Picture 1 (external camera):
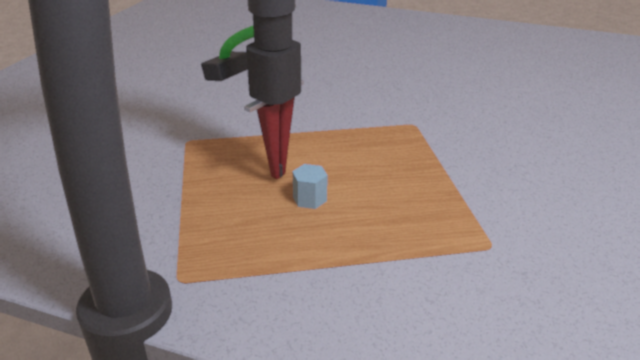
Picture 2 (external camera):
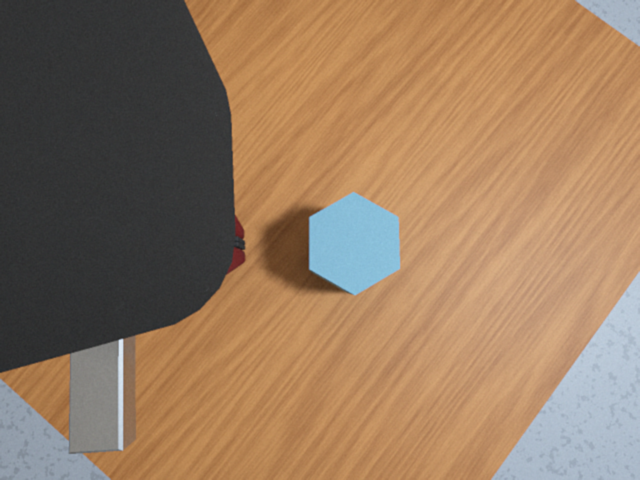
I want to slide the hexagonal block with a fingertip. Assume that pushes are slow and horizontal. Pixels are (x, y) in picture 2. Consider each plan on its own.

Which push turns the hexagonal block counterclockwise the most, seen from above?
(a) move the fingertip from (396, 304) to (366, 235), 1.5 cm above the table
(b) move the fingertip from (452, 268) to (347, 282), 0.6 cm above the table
(a)
